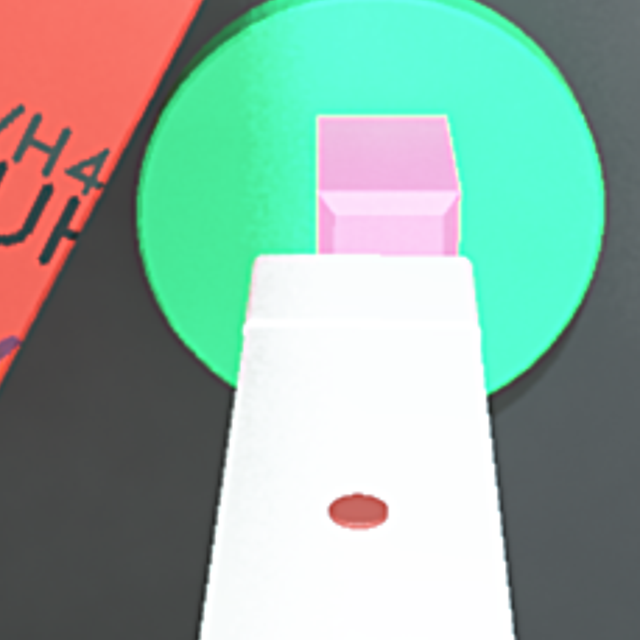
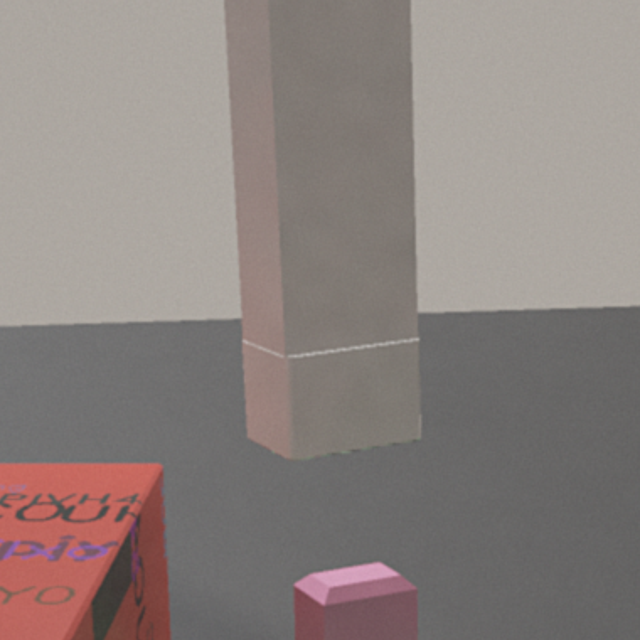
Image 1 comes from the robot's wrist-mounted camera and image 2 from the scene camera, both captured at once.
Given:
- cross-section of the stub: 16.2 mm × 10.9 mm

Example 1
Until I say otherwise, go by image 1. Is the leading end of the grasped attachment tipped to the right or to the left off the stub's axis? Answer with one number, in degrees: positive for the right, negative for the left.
1.6

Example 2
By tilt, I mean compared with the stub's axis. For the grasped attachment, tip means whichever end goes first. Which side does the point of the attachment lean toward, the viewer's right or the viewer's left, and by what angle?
The viewer's right, 1.6°

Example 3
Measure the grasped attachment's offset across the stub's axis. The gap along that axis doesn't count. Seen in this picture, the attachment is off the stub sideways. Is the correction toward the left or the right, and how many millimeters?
Toward the right, 3.5 mm

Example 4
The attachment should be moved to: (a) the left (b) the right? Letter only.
b

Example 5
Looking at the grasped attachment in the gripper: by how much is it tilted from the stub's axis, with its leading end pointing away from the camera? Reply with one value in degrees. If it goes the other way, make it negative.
0.2
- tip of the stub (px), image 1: (388,242)
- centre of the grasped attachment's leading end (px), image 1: (361,329)
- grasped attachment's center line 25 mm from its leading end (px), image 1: (359,450)
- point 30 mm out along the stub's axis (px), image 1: (399,362)
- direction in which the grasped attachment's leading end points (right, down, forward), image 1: [0.03, -0.42, 0.91]
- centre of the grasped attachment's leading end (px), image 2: (333,439)
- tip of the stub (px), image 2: (355,574)
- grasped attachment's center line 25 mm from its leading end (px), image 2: (327,273)
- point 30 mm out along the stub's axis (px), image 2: (353,386)
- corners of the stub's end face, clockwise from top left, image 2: (310,574), (379,562), (400,574), (329,587)
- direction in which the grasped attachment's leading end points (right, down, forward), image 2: [0.04, 0.95, 0.31]
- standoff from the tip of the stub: 2.23 cm
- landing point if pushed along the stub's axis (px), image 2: (335,578)
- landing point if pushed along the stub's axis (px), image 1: (357,243)
